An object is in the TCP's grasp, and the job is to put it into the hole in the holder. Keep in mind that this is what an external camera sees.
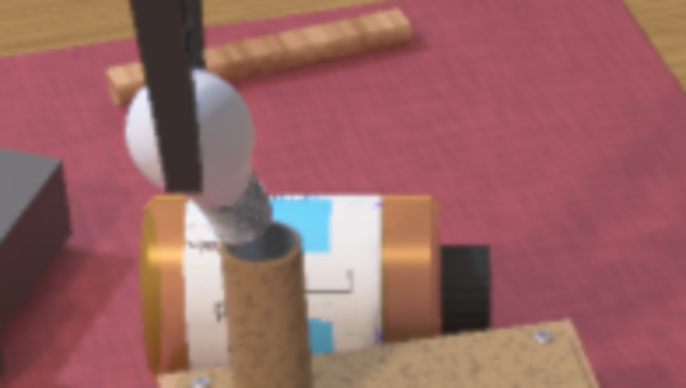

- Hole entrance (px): (260, 241)
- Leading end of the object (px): (241, 217)
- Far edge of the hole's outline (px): (258, 221)
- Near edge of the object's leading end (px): (246, 243)
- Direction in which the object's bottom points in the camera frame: [0.16, 0.40, 0.90]
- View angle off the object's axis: 39°
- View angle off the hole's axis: 55°
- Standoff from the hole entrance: 6.0 mm
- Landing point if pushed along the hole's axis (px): (243, 241)
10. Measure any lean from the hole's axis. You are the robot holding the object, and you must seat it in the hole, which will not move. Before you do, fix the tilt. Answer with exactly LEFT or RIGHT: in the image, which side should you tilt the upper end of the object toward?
RIGHT
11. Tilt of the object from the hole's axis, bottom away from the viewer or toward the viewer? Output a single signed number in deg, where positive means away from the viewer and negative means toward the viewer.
20
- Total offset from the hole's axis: 3.5 mm
